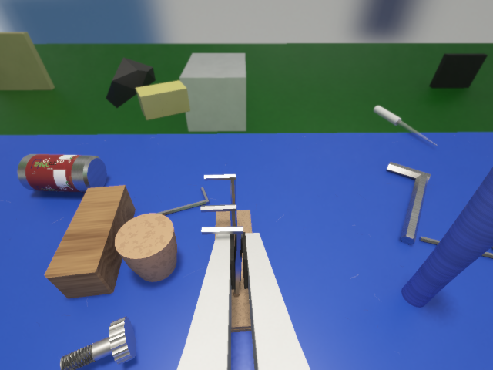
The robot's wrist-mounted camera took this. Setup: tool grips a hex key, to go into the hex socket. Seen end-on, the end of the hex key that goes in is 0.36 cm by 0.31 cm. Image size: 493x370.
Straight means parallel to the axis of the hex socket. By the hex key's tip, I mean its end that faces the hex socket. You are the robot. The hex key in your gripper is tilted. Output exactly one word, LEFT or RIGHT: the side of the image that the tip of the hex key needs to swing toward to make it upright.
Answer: RIGHT
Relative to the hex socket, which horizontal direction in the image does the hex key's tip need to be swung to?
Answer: Right
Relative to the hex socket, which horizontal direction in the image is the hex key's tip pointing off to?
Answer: Left
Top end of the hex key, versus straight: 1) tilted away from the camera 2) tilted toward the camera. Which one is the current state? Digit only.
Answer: 1
